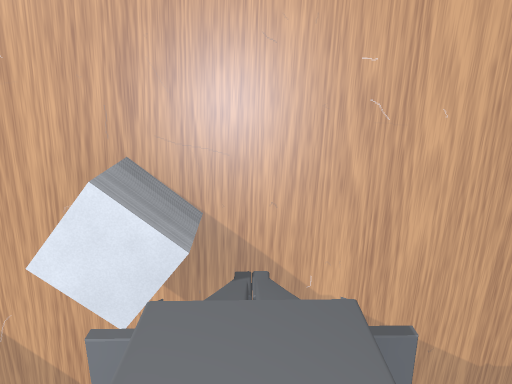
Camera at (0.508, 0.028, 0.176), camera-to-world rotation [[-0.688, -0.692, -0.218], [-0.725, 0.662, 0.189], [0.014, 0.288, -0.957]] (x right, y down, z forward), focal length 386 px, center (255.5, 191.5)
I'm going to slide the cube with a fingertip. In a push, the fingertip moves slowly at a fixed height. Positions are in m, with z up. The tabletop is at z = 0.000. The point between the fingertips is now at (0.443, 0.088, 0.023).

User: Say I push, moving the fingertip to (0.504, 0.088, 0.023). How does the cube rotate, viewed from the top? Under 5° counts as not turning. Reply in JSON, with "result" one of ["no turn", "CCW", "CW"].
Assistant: {"result": "CCW"}

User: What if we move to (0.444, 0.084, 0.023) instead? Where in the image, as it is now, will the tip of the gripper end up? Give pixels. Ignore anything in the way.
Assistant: (258, 275)
